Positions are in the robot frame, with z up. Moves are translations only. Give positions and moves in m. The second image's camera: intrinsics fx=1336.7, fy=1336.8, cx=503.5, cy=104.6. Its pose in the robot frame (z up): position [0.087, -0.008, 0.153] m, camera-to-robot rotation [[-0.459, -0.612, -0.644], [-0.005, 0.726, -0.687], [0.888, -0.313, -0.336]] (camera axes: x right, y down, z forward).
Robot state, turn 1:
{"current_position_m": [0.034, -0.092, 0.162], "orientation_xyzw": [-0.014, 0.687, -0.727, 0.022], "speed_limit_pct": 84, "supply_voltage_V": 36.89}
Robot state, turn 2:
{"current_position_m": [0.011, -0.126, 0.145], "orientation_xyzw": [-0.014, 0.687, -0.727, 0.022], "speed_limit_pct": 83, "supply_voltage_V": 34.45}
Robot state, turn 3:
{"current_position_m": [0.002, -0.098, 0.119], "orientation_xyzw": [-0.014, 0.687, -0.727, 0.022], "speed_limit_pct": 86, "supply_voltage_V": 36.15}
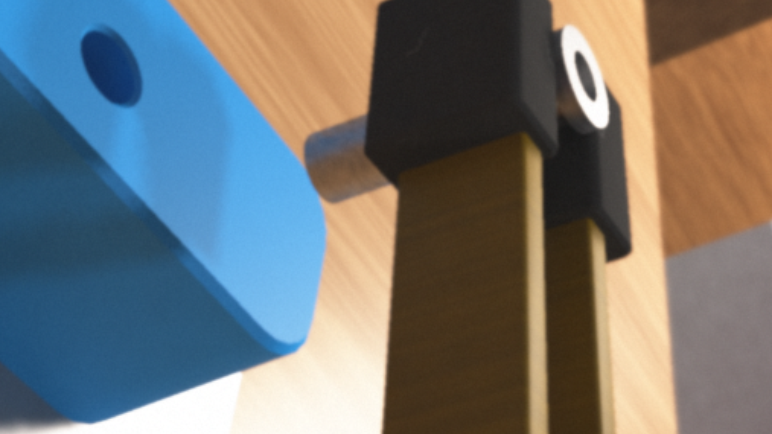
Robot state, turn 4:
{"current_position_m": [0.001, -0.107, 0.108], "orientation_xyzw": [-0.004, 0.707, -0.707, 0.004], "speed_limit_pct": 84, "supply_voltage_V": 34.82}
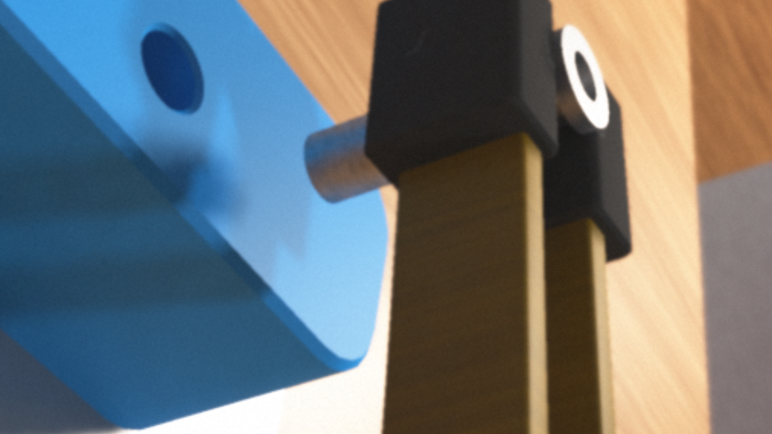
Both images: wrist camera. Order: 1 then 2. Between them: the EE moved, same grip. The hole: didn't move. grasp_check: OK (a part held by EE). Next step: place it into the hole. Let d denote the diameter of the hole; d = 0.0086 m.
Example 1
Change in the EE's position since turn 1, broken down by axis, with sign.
[-0.033, -0.015, -0.054]

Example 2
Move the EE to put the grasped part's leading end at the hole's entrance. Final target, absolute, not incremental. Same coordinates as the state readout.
[0.019, -0.109, 0.102]

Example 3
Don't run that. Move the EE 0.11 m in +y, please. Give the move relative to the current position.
[0.000, 0.110, 0.000]
